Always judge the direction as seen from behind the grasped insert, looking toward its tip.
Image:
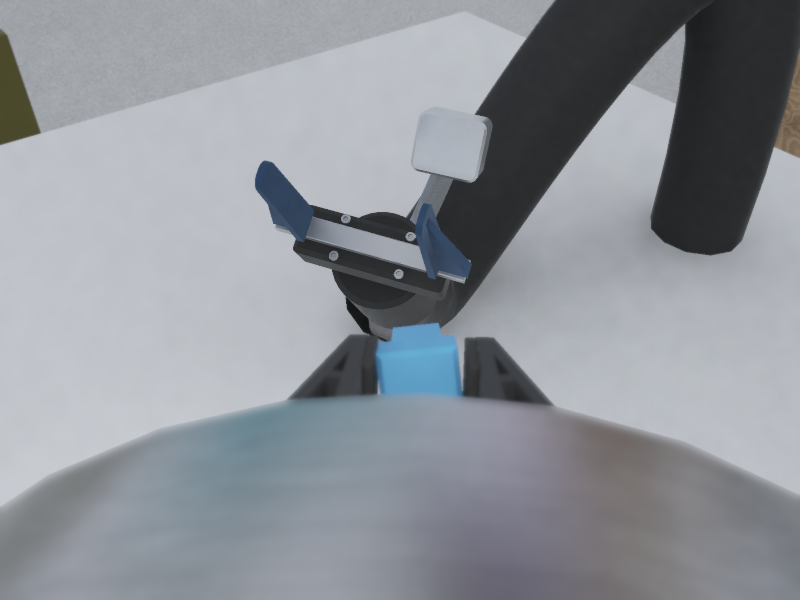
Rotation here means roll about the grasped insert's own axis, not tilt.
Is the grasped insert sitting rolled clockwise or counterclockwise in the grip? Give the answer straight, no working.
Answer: counterclockwise
